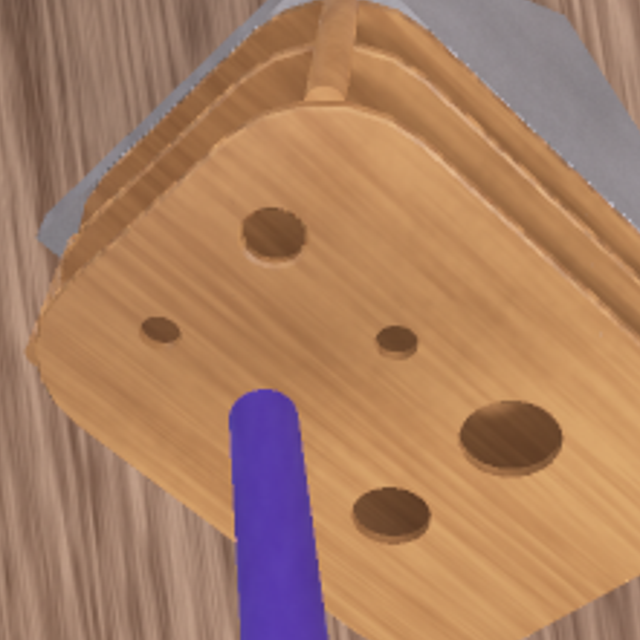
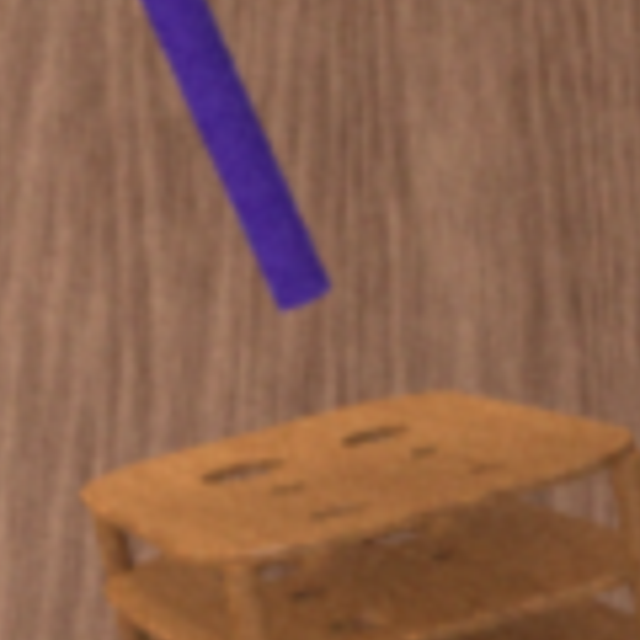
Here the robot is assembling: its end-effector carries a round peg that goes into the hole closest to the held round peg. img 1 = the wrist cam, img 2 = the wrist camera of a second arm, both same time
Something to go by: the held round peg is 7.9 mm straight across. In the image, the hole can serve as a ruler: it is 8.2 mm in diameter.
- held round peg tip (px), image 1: (263, 419)
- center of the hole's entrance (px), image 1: (273, 238)
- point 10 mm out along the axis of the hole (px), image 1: (264, 283)
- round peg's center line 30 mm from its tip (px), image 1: (279, 583)
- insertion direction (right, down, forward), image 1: [0.15, -0.61, 0.78]
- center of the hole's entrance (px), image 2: (339, 509)
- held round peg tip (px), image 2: (305, 298)
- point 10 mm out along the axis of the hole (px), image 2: (324, 438)
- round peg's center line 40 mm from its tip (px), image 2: (183, 22)
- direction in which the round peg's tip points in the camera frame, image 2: [0.42, 0.87, 0.26]
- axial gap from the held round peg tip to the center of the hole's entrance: 28 mm
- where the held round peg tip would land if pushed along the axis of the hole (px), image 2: (346, 498)
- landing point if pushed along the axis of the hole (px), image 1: (288, 278)

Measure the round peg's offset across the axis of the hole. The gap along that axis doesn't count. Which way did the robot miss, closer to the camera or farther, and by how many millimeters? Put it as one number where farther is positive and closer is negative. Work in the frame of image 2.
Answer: +6 mm

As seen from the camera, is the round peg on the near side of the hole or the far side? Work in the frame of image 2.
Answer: far

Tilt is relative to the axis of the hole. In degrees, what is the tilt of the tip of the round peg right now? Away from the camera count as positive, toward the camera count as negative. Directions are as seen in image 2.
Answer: +3°

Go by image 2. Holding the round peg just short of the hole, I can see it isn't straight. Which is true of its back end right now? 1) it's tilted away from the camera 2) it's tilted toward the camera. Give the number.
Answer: 2

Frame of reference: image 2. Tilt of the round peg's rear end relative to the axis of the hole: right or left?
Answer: left

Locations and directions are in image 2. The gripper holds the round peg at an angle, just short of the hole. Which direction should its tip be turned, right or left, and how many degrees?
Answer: Left, 12 degrees
